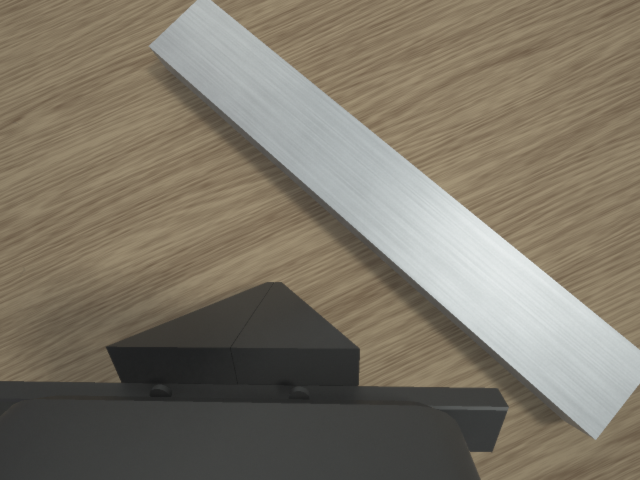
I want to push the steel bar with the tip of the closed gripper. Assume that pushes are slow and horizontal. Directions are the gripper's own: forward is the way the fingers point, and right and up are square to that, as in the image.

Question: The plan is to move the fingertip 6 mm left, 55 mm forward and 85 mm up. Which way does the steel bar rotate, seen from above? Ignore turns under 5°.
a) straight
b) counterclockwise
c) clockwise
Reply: c

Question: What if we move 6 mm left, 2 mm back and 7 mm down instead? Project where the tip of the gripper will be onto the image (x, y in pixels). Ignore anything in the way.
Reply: (262, 308)
